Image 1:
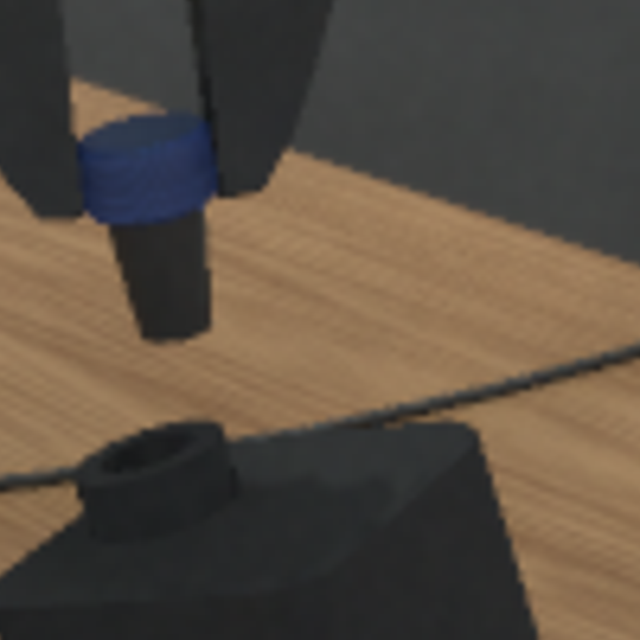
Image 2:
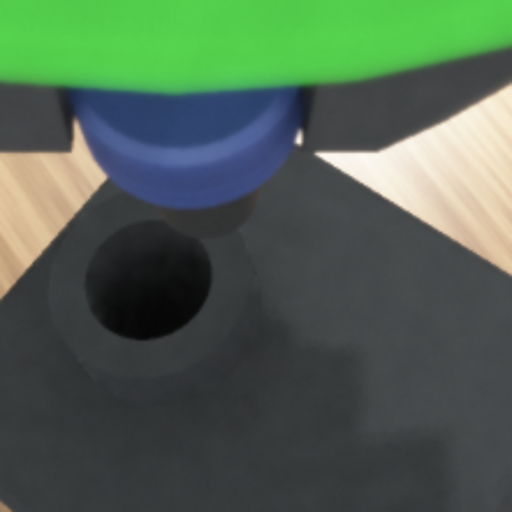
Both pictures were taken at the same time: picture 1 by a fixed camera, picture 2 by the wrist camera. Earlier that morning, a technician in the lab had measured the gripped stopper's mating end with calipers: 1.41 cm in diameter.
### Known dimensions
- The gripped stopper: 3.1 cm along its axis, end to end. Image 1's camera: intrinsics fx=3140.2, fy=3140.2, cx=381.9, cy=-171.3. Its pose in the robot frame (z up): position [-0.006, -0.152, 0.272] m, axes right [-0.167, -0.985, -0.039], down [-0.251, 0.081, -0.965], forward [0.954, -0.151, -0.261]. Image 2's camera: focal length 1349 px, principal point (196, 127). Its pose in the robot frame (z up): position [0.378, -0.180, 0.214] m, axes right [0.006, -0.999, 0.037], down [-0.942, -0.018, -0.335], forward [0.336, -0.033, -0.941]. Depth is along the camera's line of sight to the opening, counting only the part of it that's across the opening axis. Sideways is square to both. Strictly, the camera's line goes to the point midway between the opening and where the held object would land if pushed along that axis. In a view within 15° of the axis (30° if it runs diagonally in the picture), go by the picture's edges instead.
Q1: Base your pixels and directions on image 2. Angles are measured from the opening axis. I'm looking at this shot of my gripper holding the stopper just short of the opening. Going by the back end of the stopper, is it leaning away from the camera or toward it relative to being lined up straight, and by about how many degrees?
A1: Toward the camera, 7°

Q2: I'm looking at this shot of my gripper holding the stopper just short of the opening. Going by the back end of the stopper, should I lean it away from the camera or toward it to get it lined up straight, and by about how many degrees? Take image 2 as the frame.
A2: Away from the camera, 7°

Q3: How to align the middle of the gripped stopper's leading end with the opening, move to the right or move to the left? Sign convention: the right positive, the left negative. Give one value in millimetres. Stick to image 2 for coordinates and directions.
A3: -9.6

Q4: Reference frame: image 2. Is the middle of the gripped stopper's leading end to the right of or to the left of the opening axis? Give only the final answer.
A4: right

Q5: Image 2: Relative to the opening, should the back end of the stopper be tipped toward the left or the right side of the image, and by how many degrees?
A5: Toward the left side, 4 degrees

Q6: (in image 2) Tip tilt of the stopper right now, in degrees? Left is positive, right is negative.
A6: +4°
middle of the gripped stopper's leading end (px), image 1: (176, 329)
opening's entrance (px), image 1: (147, 451)
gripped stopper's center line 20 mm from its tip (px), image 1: (152, 200)
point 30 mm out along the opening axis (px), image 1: (87, 258)
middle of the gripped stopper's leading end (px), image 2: (206, 188)
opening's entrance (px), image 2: (148, 278)
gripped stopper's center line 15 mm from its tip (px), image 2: (195, 127)
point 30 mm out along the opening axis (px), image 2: (79, 150)
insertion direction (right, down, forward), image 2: [0.18, 0.49, 0.85]
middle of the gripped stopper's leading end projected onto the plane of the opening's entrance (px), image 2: (230, 250)
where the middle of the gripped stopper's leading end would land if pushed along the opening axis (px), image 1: (206, 426)

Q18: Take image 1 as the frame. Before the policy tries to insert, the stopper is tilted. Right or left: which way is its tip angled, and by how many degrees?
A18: Left, 6 degrees

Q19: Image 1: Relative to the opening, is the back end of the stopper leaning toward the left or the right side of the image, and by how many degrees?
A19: Toward the right side, 6 degrees

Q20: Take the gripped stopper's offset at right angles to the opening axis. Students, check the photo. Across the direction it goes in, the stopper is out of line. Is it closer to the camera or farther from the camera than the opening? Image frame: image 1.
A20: Farther

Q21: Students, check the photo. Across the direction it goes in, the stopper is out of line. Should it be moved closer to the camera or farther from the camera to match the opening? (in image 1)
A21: Closer
